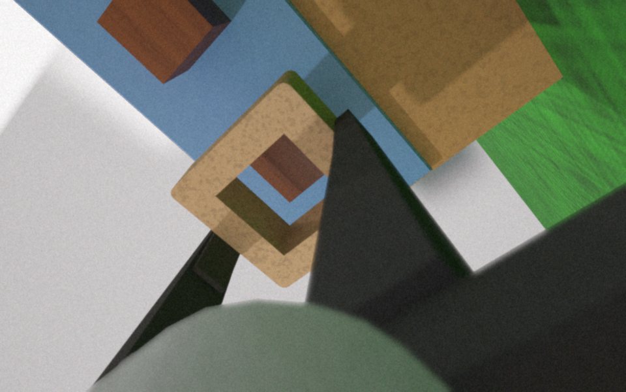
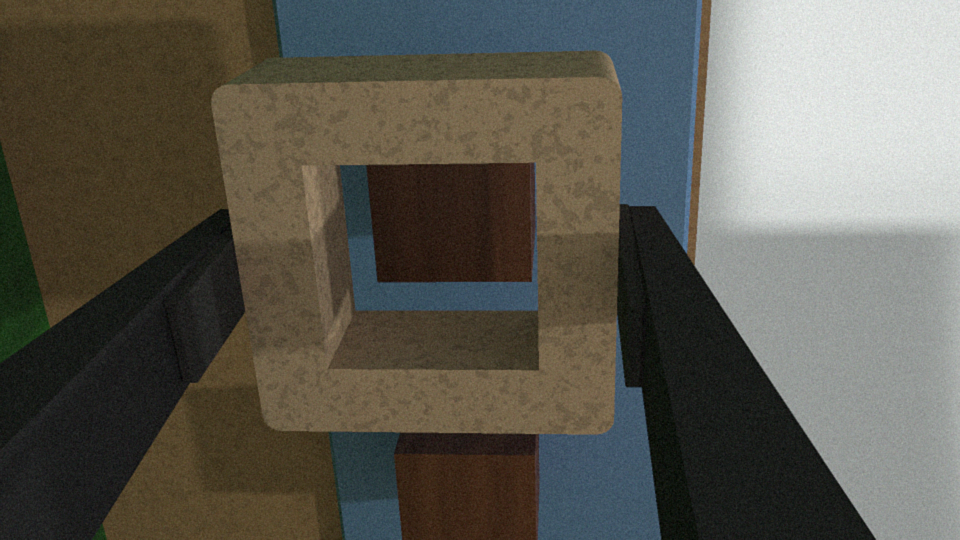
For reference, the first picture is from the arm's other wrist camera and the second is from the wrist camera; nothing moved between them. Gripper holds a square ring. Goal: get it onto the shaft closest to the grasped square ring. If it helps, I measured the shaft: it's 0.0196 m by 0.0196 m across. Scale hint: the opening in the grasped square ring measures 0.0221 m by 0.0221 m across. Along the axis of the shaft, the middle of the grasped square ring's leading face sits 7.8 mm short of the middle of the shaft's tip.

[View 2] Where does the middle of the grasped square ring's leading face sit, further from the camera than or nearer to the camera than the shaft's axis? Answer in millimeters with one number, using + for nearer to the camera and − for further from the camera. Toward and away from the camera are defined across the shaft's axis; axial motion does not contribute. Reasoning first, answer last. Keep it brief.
View 2: leading end at (442, 222), shaft at (449, 208)
View 1: leading end at (290, 173), shaft at (290, 158)
Let g be the gap along the axis, d the offset away from view 2's camera, and s the offset to the right in view 2
s ≈ -0.3 mm
In view 2 it looks 1.7 mm out along the axis: 0.36 g + 0.93 d = 1.7
In view 1 it looks 3.8 mm out along the axis: 0.4 g - 0.73 d + 0.55 s = 3.8
Solving: g = 7.8 mm, d = -1.2 mm
Answer: +1.2

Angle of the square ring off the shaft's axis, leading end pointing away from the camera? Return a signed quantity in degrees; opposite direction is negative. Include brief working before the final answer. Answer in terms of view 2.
Leading end at (442, 222)
10 mm back along its center line: (430, 257)
If it were straight, that would be at (430, 257)
The difference has a component of 0.0 px nearer to the camera
At about 8.91 px/mm, that's 0.0 / 8.91 = 0.0 mm
Its tail end leans asin(0.0 / 10) = 0° that way
Answer: 0

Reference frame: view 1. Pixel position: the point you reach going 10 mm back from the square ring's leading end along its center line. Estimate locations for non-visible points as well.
(285, 192)

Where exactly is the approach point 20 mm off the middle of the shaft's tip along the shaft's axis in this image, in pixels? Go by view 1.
(281, 193)

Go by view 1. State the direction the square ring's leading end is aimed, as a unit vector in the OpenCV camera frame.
[0.05, -0.47, 0.88]

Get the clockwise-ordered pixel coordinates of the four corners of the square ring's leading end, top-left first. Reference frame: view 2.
(255, 57), (613, 49), (607, 368), (299, 366)

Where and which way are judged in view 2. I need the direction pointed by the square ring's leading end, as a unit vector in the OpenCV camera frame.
[0.07, -0.40, 0.91]

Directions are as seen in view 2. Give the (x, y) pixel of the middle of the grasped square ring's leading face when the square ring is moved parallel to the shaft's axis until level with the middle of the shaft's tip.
(450, 199)

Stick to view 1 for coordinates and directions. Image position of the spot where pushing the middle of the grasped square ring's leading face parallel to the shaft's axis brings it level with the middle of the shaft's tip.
(292, 161)
